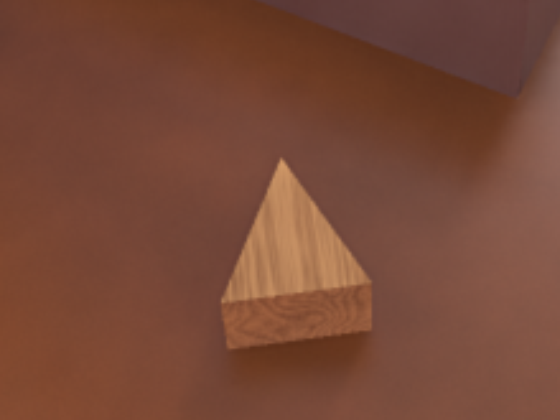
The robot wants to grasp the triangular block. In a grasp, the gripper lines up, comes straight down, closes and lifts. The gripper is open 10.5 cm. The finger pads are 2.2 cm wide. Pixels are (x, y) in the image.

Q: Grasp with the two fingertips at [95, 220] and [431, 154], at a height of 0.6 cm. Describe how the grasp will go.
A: It's held firmly, and lifts cleanly.
